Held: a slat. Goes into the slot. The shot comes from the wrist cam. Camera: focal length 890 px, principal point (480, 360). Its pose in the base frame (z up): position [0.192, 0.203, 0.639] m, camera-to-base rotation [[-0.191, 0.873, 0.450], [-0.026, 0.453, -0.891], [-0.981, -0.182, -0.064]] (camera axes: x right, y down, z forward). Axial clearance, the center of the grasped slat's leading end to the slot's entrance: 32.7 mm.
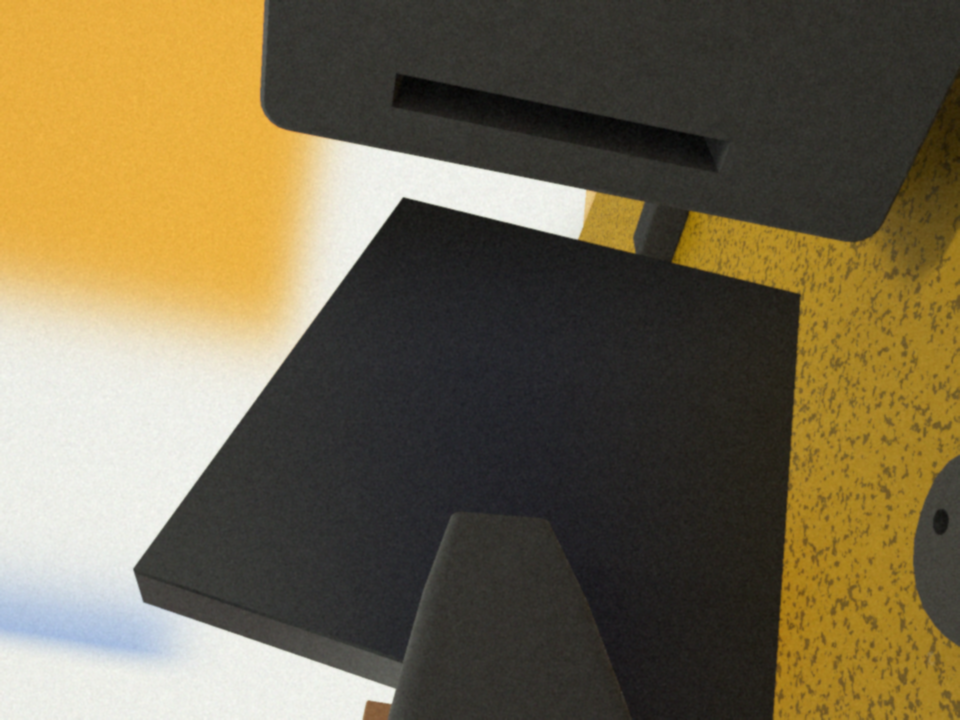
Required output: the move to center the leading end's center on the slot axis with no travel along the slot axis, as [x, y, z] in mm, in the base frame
[-5.7, 0.8, 4.7]
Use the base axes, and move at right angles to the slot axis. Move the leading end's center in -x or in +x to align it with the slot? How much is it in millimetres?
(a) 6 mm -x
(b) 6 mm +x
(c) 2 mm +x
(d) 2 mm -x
a
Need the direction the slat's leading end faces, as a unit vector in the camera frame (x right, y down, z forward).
[0.30, -0.63, 0.72]
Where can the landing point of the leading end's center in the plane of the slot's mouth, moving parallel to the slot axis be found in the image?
(581, 163)
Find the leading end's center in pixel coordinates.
(591, 257)
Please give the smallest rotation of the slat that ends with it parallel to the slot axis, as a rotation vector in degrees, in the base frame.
[-13, 2, 9]
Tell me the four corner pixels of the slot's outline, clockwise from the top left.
(396, 73), (731, 141), (719, 173), (391, 106)
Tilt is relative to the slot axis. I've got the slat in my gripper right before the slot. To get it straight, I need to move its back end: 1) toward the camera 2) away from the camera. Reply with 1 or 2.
1
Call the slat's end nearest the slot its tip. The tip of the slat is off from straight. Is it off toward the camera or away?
toward
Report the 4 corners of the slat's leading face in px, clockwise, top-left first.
(403, 195), (801, 293), (788, 323), (402, 226)
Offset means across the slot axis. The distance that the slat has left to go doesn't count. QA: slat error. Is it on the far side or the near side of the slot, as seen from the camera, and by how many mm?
Far side, 7 mm
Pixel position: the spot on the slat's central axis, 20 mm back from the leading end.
(556, 350)
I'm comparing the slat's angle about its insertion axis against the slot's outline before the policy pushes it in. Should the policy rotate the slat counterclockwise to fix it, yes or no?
No.
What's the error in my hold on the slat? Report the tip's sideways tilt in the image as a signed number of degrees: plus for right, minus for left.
15°
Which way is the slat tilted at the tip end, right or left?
Right
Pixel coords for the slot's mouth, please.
(561, 124)
